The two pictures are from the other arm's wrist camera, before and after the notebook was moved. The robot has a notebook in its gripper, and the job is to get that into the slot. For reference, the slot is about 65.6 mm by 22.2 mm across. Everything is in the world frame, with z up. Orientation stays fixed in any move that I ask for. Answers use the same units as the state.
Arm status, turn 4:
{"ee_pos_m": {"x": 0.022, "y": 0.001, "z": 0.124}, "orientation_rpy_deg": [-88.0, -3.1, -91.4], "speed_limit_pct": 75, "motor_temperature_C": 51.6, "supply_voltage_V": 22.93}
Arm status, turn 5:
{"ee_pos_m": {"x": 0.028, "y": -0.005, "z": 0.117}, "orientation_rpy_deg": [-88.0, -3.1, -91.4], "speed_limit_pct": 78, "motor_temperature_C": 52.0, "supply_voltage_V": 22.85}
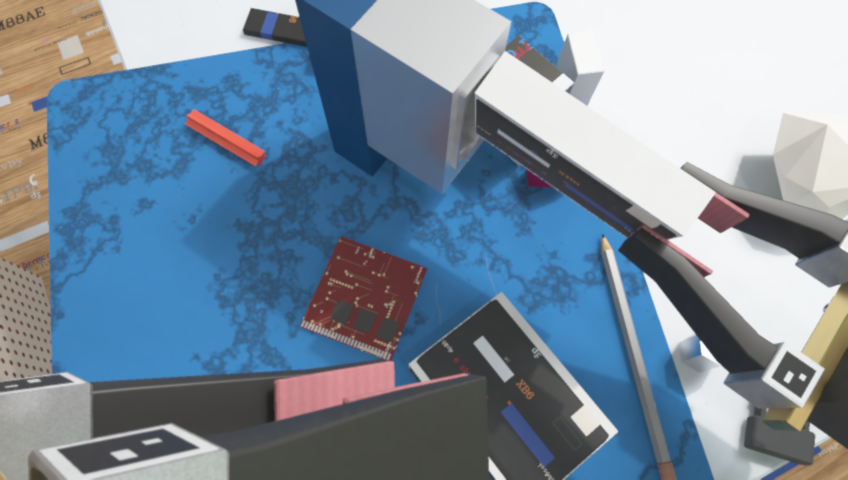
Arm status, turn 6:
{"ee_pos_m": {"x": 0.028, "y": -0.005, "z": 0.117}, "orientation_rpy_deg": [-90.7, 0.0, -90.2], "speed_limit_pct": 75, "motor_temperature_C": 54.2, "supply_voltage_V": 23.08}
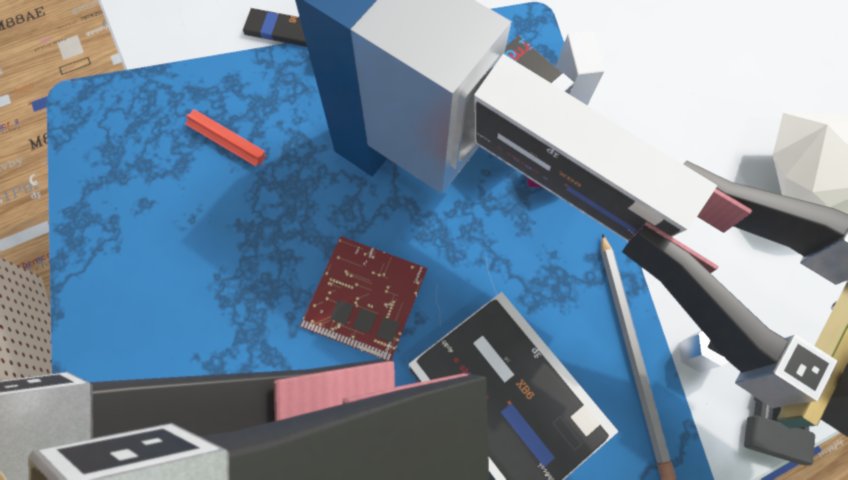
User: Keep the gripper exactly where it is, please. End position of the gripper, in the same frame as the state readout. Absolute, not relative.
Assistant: {"x": 0.028, "y": -0.005, "z": 0.117}
